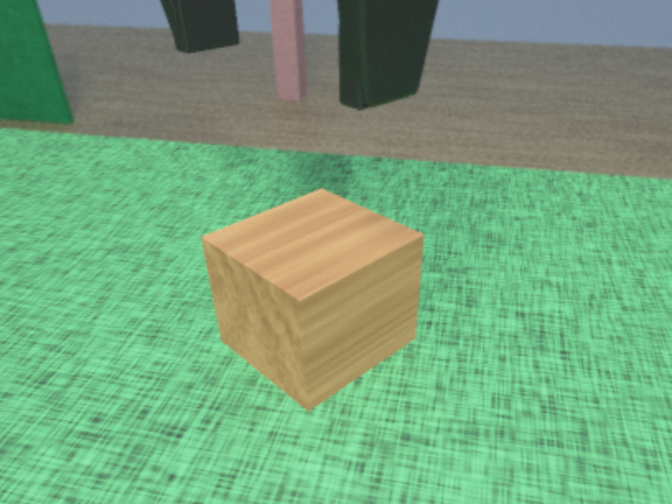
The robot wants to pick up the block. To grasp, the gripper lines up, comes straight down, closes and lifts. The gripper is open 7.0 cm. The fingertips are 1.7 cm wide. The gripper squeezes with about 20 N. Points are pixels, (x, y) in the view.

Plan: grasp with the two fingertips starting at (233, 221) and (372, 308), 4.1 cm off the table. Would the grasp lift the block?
Yes.
